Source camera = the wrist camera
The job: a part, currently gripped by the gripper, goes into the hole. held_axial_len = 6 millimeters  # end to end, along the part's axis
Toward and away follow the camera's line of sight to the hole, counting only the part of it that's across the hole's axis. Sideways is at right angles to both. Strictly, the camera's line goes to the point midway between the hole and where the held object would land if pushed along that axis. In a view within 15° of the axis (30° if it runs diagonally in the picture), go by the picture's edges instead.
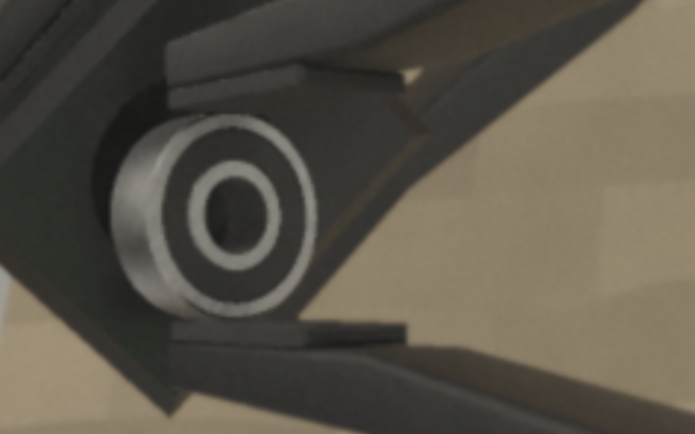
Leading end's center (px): (198, 218)
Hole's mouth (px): (192, 179)
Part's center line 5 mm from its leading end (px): (228, 215)
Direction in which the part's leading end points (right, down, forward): [-0.56, 0.01, 0.83]
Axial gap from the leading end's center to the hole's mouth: 5.5 mm
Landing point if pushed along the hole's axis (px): (182, 208)
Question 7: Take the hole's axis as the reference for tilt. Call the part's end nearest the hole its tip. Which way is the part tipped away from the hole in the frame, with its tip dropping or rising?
dropping
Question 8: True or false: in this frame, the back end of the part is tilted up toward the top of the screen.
True
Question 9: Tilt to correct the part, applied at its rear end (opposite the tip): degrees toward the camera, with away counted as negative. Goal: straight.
10.9°
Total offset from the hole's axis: 3.1 mm
